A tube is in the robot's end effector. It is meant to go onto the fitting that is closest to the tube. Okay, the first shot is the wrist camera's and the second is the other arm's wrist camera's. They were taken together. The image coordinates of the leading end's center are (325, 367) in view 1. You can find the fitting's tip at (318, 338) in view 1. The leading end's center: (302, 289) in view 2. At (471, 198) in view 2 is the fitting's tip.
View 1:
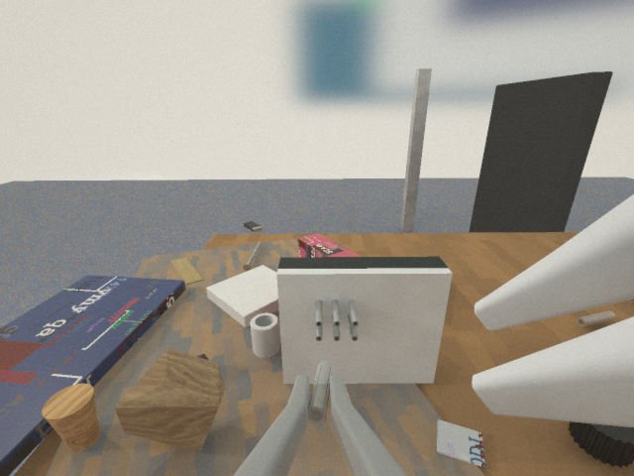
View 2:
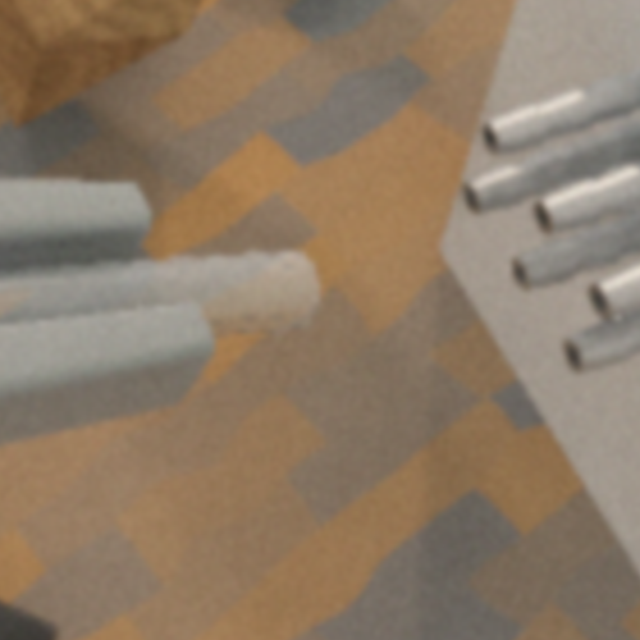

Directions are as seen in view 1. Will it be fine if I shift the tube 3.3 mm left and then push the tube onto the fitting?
No. Tilt the tube's back end 7.2° right and 14.8° away from the camera, pivoting on its leading end. Then make that move, and guide it straight on.
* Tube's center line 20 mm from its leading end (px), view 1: (320, 392)
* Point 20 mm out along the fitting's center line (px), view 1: (319, 365)
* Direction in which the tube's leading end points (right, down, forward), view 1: [0.13, -0.13, 0.98]
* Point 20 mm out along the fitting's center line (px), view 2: (294, 258)
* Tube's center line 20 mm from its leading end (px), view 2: (111, 303)
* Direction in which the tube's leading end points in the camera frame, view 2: [0.93, -0.04, 0.37]
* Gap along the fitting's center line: 20.6 mm
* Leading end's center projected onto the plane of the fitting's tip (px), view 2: (486, 225)
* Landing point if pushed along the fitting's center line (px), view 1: (324, 339)
